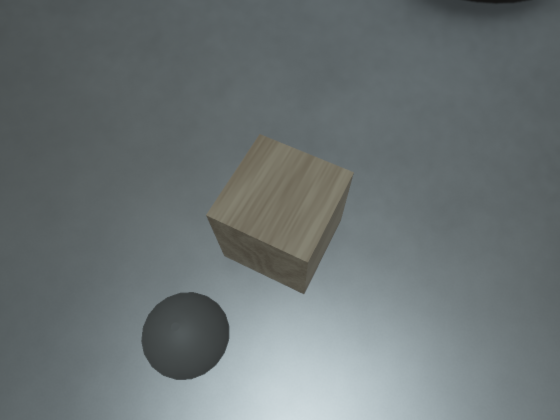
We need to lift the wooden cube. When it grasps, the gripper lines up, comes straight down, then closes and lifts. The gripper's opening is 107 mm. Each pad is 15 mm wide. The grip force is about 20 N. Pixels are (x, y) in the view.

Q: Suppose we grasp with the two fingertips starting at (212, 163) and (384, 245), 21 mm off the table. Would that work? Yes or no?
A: Yes
